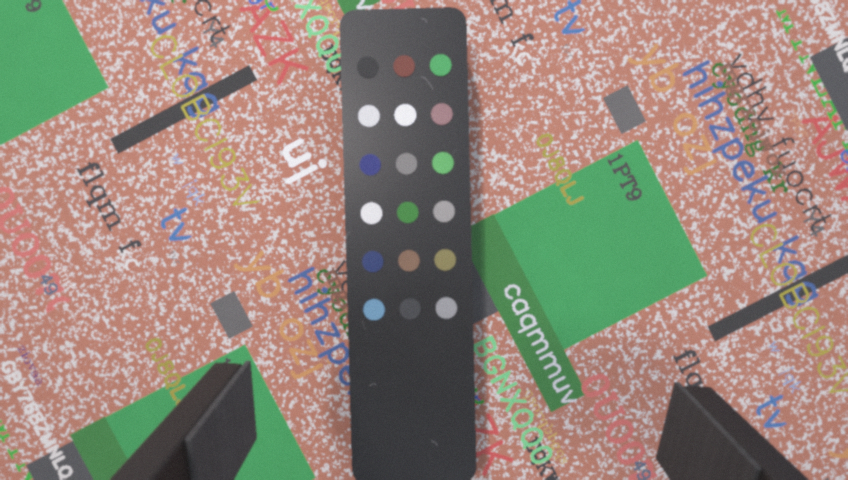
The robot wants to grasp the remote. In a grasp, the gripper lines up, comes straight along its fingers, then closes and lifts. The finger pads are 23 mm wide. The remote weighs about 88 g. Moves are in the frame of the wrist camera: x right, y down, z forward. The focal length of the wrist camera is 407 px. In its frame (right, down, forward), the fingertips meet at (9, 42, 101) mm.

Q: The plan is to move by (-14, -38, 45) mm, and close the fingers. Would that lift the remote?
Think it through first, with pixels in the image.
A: Open fingertips: (268, 244) and (552, 258)
Their height above the table: 6 mm
Way in: clear.
The fingers overlap it by 14 mm from their tips.
Width at the pads: 43 mm
Once gripped, the pads press on it head-on.
Weight: about 88 g
Center of mass: (409, 247)
The pads can hold that.
Answer: Yes

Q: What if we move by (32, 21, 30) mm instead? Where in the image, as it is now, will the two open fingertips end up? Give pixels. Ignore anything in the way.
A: (390, 429) and (706, 445)

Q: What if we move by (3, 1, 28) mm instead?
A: (299, 367) and (619, 382)

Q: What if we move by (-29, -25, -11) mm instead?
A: (103, 307) and (559, 330)

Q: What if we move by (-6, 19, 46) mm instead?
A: (290, 403) and (571, 417)

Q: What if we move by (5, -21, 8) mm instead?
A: (285, 312) and (666, 330)

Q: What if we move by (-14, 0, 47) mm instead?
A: (270, 349) and (549, 363)
